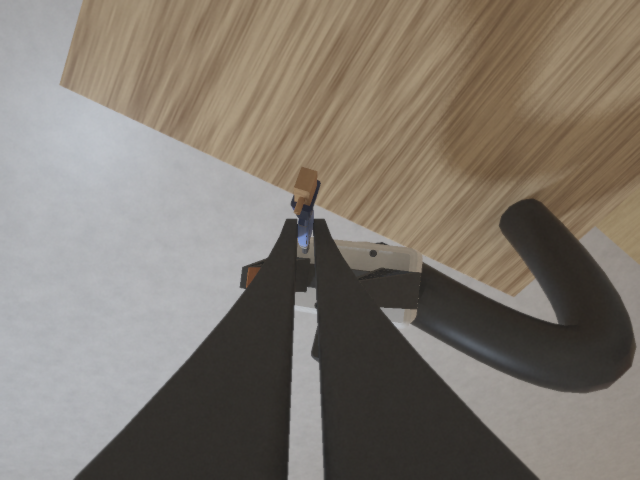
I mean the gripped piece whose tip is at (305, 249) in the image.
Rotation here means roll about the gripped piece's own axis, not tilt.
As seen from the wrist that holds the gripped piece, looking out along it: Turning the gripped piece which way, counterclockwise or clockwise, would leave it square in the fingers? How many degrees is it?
18.2° counterclockwise

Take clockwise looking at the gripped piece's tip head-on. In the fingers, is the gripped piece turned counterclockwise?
yes
